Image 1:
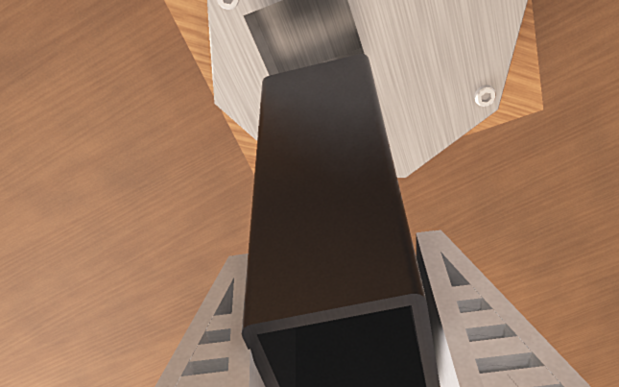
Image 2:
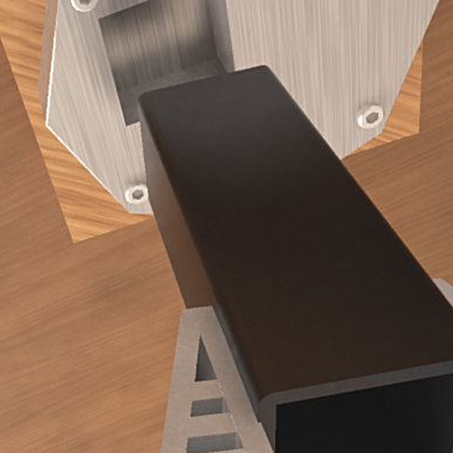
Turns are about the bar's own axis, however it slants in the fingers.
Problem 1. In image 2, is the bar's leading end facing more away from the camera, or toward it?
Away
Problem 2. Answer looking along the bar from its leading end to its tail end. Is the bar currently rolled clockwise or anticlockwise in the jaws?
Clockwise
